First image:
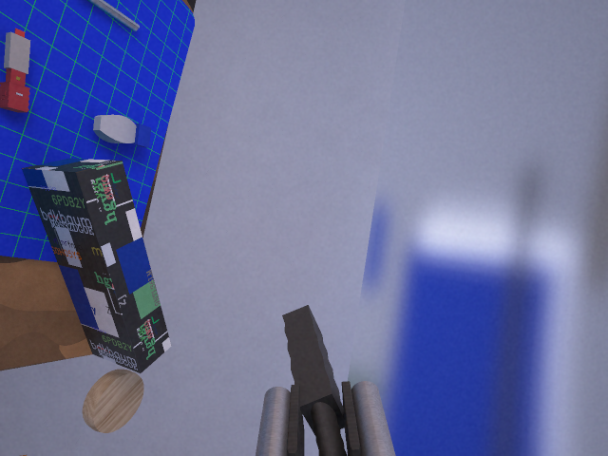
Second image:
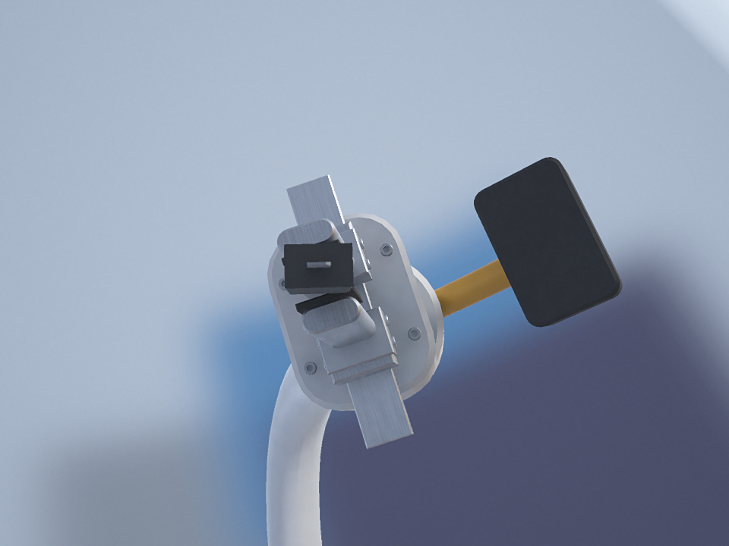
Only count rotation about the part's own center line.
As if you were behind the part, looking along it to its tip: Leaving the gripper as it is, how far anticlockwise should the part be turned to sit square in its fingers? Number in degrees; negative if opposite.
-15
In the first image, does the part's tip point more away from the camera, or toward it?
Away
